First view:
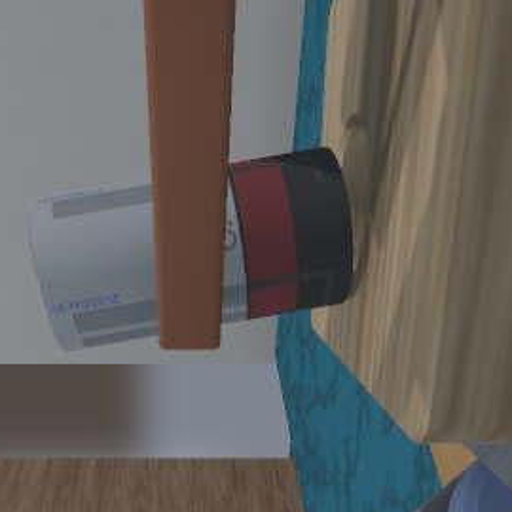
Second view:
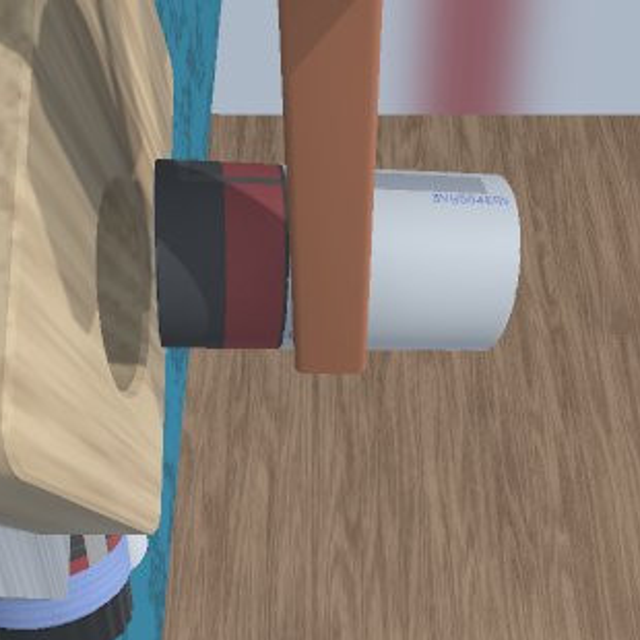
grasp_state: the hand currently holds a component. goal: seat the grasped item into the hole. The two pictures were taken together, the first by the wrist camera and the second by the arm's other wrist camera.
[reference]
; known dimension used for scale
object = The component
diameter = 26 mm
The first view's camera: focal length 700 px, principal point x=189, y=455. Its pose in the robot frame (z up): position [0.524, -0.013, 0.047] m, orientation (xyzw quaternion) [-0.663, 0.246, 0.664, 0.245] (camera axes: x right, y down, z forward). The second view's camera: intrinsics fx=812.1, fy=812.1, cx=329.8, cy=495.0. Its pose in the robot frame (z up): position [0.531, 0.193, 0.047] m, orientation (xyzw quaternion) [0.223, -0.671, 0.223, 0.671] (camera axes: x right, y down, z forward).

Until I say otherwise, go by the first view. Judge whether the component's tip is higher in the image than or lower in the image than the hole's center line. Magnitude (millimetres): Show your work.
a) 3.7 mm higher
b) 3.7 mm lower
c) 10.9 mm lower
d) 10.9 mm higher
Tip at x=333, y=227, hole at x=346, y=205
Gap along the axis ≈ 3.3 mm
Pushed straight in, it lands at x=353, y=227
Its miss has a component of 22.2 px toward the bottom of the picture
Scale that way ≈ 6.02 px/mm
Offset = 22.2 / 6.02 = 3.7 mm
So: b

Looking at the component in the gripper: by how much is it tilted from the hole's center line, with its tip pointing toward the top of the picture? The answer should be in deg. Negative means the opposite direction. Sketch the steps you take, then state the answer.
Tip at x=333, y=227
50 mm back along its center line: x=48, y=277
If it were straight, that would be at x=43, y=227
The difference has a component of 49.3 px toward the bottom of the picture
At about 6.03 px/mm, that's 49.3 / 6.03 = 8.2 mm
Its rear end leans asin(8.2 / 50) = 9° that way, so its tip points toward the top of the picture
So: 9

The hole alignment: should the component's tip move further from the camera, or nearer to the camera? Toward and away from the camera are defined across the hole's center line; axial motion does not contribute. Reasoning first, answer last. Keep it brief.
The first view: tip at x=333, y=227, hole at x=346, y=205
The second view: tip at x=157, y=256, hole at x=126, y=291
Let g be the gap along the axis, d the offset away from the first view's camera, and s the offset downward in the first view
s ≈ 3.7 mm
In the first view it looks 1.9 mm out along the axis: 0.98 g + 0.21 d = 1.9
In the second view it looks -4.9 mm across the axis (down is positive): 0.94 d + 0.35 s = -4.9
Solving: g = 3.4 mm, d = -6.6 mm
So: further
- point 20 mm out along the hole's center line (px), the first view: x=235, y=205
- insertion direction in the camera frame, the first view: [1.00, 0.00, 0.00]
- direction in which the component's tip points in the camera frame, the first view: [0.99, -0.17, -0.02]
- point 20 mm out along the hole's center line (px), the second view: x=270, y=291
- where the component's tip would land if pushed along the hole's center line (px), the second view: x=134, y=256

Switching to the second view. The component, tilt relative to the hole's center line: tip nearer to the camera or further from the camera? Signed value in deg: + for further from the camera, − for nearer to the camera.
-10

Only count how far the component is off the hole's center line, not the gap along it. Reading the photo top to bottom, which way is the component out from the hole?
Toward the top

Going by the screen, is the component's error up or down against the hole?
The error is up on the screen.
